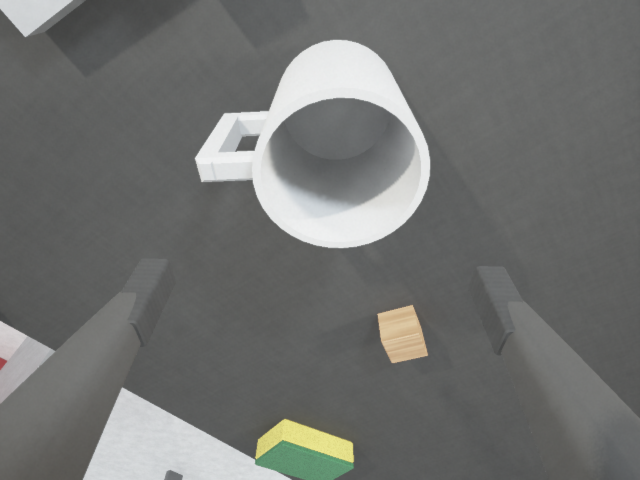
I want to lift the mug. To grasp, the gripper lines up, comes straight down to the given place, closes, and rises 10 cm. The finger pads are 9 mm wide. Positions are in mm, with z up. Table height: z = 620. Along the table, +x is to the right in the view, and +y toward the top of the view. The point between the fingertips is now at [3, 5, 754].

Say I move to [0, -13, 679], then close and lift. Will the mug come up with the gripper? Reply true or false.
false

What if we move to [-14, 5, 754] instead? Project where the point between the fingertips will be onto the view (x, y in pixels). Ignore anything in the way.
[274, 274]

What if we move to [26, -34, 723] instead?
[371, 291]
